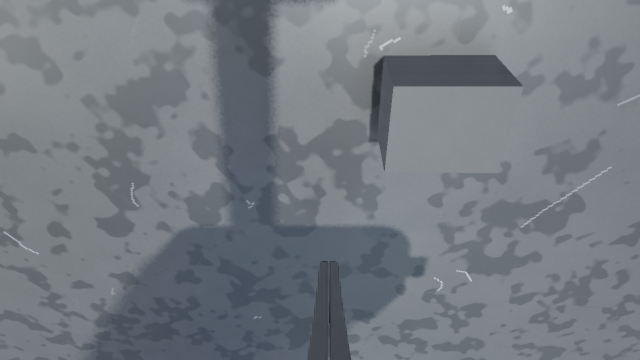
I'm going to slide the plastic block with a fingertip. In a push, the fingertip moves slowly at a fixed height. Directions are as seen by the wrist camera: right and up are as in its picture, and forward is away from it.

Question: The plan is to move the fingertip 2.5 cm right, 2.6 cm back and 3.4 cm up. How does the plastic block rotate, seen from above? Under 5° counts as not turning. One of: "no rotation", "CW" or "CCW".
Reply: no rotation

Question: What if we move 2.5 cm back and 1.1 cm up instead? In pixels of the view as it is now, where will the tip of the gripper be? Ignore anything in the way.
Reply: (330, 246)
